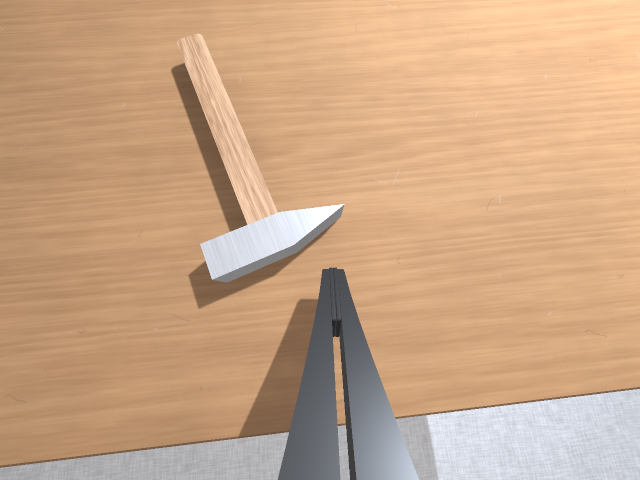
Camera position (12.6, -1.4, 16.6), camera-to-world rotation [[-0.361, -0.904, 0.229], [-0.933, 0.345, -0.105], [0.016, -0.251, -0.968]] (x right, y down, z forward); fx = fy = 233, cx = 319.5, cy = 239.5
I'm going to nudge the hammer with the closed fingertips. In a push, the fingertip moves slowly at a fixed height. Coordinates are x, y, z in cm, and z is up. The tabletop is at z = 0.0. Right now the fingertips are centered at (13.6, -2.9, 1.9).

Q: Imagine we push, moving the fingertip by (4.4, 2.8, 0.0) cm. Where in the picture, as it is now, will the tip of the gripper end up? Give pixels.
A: (268, 229)

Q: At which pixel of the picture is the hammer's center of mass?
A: (262, 227)

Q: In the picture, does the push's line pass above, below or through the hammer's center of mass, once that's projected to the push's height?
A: Through it

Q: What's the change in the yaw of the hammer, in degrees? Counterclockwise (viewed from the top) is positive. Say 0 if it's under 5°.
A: 0

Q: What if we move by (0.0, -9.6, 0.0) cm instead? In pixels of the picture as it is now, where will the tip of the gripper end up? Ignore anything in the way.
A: (465, 224)

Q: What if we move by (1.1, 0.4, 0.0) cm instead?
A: (319, 261)

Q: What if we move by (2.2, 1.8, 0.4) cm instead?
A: (293, 253)

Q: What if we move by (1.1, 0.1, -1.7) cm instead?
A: (324, 265)

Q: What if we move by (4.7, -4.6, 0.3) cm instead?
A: (369, 187)
